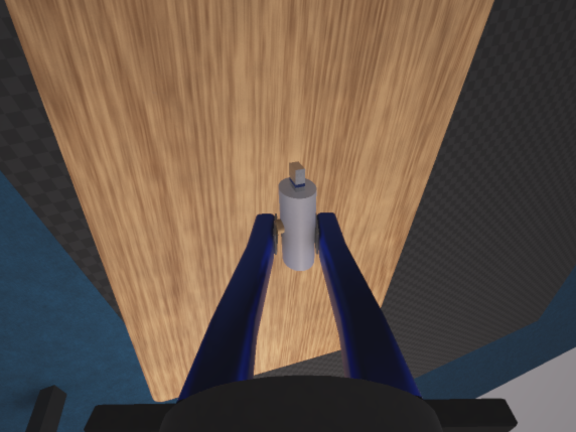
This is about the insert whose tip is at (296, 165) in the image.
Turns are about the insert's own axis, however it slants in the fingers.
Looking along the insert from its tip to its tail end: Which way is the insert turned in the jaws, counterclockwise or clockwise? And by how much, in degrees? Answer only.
Counterclockwise, 19°
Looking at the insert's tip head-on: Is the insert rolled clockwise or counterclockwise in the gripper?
Counterclockwise
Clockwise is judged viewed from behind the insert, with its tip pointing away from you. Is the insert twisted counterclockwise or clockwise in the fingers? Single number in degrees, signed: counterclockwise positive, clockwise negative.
-19
